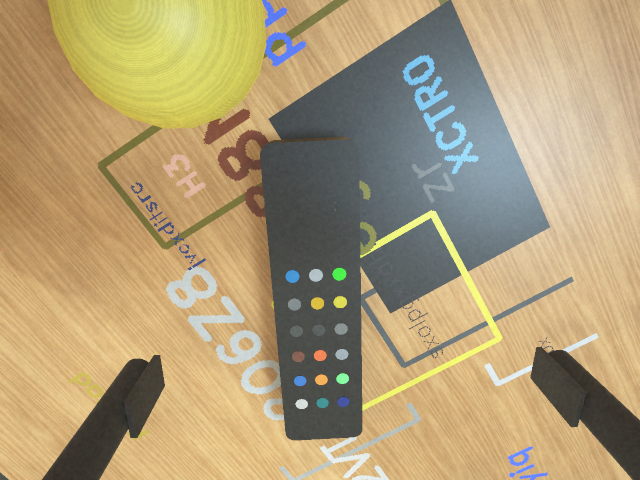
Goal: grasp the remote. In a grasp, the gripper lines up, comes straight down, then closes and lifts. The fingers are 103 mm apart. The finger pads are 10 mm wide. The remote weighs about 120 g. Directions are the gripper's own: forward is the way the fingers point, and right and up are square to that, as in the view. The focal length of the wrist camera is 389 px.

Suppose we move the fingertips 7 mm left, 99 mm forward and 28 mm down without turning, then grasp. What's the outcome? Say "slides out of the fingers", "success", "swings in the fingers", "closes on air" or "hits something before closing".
success

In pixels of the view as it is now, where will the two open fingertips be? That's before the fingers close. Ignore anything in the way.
[223, 297] and [412, 294]

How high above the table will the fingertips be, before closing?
11 mm

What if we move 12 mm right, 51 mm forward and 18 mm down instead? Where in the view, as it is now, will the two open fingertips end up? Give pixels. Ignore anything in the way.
[242, 326] and [488, 322]

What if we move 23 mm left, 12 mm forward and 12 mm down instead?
[106, 379] and [433, 372]

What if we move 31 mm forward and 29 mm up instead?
[185, 236] and [495, 232]

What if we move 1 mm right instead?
[167, 371] and [535, 363]

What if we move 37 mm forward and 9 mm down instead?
[201, 328] and [475, 323]

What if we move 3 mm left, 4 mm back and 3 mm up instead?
[142, 370] and [530, 362]
